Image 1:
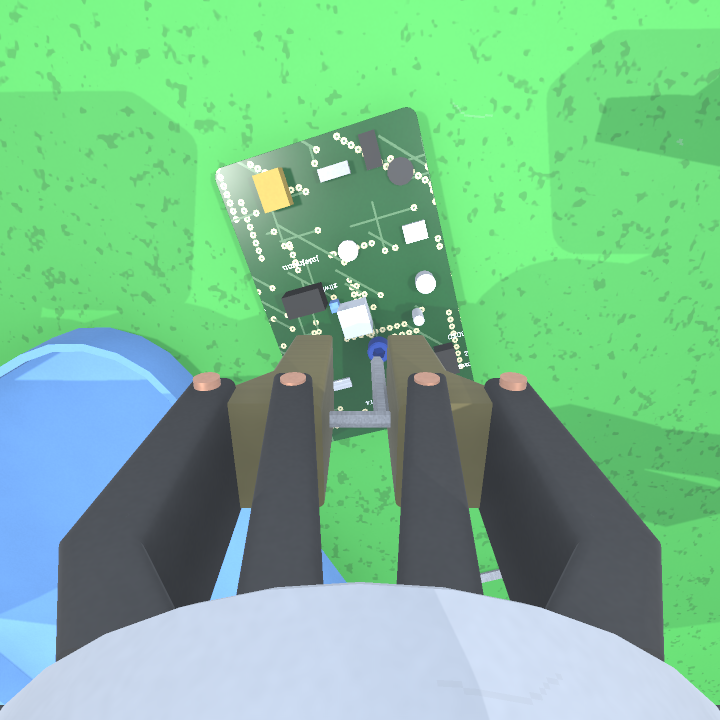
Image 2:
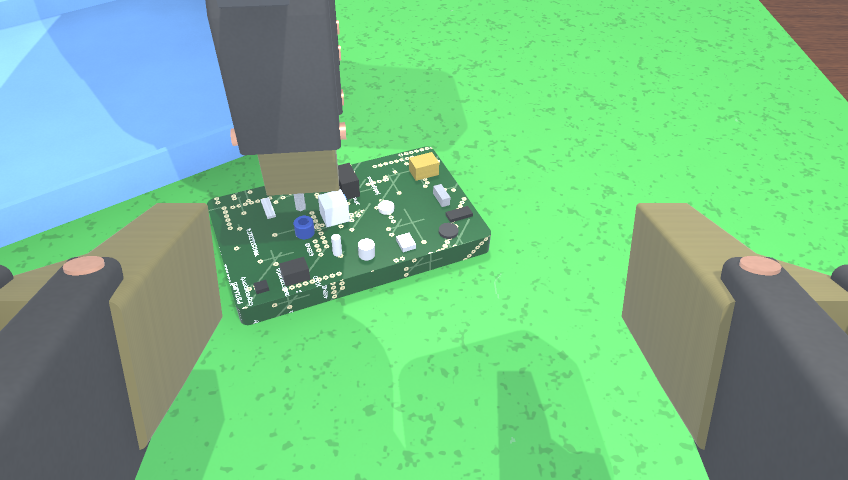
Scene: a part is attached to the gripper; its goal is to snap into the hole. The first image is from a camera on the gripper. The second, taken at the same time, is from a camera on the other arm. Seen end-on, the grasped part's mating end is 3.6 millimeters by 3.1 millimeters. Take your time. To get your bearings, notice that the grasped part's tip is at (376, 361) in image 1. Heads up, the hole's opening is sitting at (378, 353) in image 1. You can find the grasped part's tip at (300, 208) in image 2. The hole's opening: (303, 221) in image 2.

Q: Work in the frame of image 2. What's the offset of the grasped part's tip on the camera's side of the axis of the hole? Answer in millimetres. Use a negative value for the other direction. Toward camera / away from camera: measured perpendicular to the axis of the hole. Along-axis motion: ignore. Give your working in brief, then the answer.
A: Image 2: tip at (300, 208), hole at (303, 221)
Image 1: tip at (376, 361), hole at (378, 353)
Let g be the gap along the axis, d the offset away from image 2's camera, and s the offset to the right in image 2
s ≈ -0.1 mm
In image 2 it looks 4.6 mm out along the axis: 0.73 g + 0.68 d = 4.6
In image 1 it looks -0.6 mm across the axis (right is positive): -1.0 d - 0.09 s = -0.6
Solving: g = 5.7 mm, d = 0.6 mm
Answer: -0.6
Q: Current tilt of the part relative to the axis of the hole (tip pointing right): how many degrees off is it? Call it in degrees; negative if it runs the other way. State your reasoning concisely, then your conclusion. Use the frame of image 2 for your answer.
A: Tip at (300, 208)
10 mm back along its center line: (297, 186)
If it were straight, that would be at (297, 185)
The difference has a component of 0.1 px left
At about 3.12 px/mm, that's 0.1 / 3.12 = 0.0 mm
Its back end leans asin(0.0 / 10) = 0° that way
Answer: 0
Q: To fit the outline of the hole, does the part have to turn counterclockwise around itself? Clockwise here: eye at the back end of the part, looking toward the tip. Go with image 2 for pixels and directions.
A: Yes
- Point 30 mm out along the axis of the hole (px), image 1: (379, 400)
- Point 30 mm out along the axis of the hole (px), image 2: (292, 151)
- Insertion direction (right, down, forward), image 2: [-0.02, 0.71, 0.71]
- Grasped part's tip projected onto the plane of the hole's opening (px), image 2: (302, 220)
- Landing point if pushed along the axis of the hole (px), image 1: (376, 353)
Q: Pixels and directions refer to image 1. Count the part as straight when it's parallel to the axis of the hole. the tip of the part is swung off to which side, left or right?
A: left
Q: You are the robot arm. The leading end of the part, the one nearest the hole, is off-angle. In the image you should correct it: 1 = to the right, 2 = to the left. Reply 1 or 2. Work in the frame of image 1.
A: 1
